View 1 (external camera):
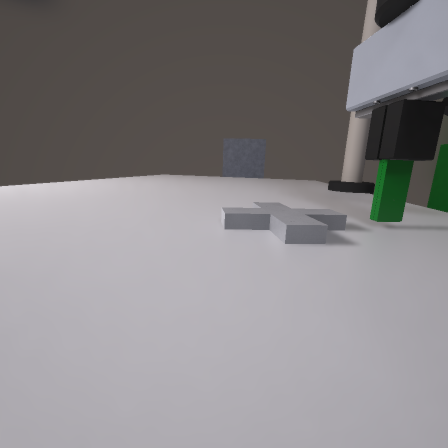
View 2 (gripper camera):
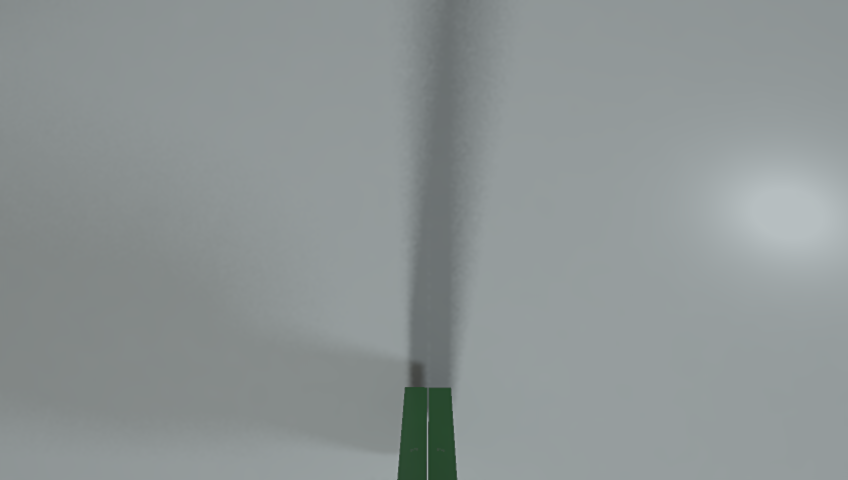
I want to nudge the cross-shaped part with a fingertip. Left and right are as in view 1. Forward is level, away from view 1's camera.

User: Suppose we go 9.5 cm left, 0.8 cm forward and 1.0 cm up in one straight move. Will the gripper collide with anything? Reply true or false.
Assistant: true
